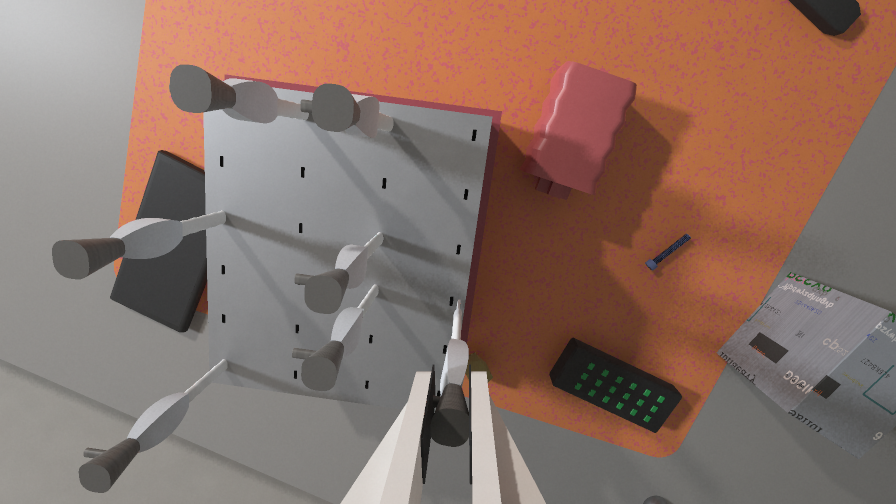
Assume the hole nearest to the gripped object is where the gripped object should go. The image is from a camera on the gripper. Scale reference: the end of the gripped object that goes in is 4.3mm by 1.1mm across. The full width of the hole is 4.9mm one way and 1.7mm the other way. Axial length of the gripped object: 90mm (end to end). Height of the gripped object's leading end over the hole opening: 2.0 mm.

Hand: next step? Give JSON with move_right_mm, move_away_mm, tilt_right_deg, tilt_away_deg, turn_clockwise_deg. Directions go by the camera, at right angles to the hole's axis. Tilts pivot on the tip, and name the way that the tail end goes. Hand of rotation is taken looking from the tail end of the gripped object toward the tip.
{"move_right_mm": -3.5, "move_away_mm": 0.1, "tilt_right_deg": -1, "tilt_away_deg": 0, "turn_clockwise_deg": -4}
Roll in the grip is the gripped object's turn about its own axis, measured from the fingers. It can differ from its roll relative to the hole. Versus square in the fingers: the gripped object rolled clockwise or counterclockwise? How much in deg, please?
Hard to tell from this view: probably between 19° clockwise and 10° counterclockwise. A closer look or another angle would help.
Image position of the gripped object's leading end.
(458, 303)
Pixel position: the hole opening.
(451, 301)
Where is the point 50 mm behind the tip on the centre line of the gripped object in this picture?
(455, 354)
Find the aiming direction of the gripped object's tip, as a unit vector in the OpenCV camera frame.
[0.04, -0.25, 0.97]
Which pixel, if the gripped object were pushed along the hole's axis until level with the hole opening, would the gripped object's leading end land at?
(458, 301)
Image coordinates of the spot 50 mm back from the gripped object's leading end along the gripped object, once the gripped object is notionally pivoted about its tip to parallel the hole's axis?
(454, 353)
